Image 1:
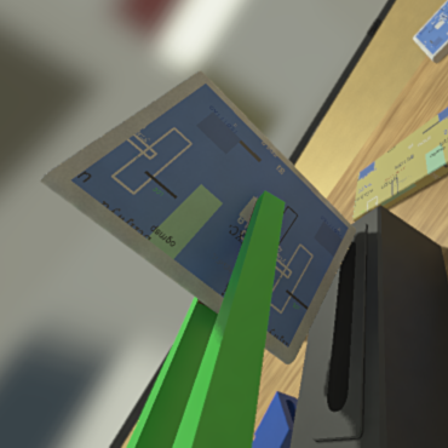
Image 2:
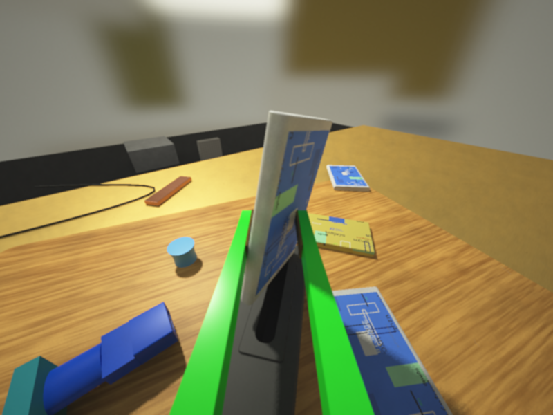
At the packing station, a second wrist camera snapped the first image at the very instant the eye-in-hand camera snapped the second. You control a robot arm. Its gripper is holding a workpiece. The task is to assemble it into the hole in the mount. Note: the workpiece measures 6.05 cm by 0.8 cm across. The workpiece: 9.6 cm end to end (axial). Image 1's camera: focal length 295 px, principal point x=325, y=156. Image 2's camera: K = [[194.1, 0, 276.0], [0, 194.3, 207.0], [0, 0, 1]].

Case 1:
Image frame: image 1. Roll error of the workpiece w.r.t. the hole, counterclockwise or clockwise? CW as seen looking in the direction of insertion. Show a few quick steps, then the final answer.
Across its tip, its midline runs from x=286, y=363 to x=352, y=229
Matched to the hole, that would run from x=303, y=365 to x=338, y=233
So it's rolled about 19° clockwise
So: Clockwise
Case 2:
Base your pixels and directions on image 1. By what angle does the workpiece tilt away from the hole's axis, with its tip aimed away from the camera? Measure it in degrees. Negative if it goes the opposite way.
4
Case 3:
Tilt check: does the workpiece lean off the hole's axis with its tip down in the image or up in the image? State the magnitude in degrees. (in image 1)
Down, 12°
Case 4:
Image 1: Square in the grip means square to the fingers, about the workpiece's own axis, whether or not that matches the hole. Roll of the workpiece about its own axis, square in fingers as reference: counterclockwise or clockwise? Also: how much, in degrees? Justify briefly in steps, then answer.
Across its tip, its midline runs from x=286, y=363 to x=352, y=229
Square in the fingers, that would run from x=316, y=362 to x=329, y=237
So it's rolled about 30° clockwise
So: Clockwise, 30°
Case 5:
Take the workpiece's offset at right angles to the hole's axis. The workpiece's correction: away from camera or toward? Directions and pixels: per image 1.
Toward the camera.
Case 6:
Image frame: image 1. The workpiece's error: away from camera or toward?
Away from the camera.
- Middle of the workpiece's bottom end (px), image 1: x=324, y=286
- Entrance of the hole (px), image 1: x=343, y=309
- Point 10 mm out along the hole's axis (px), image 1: x=324, y=299
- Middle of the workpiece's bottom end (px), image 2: x=271, y=271
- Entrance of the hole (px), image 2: x=275, y=289
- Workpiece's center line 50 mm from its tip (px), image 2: x=287, y=206
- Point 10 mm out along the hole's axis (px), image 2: x=275, y=279
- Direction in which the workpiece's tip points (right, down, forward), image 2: [-0.18, 0.87, 0.46]
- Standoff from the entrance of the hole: 8.2 mm
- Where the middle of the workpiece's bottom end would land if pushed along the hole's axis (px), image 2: x=271, y=278
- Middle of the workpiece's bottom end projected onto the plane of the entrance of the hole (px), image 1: x=339, y=294
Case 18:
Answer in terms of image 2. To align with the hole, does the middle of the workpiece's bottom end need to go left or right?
Right
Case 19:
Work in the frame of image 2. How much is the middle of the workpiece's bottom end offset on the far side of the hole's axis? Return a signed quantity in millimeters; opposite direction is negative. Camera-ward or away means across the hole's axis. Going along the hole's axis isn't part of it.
8.2
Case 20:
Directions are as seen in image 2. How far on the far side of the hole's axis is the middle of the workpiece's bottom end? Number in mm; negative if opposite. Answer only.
8.2
